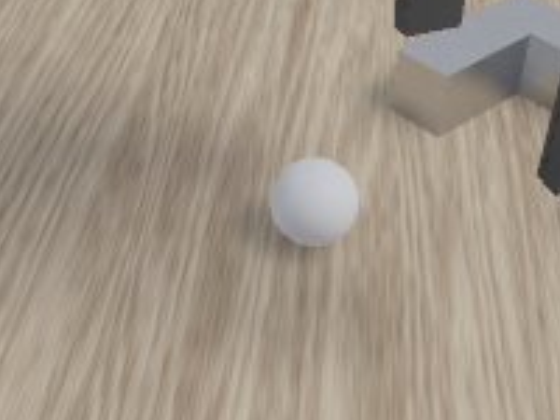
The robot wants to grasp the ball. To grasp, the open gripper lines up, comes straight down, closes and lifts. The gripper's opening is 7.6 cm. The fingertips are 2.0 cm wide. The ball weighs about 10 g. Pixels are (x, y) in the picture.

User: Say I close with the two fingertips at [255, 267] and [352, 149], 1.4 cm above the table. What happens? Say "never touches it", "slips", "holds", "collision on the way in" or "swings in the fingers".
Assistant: holds
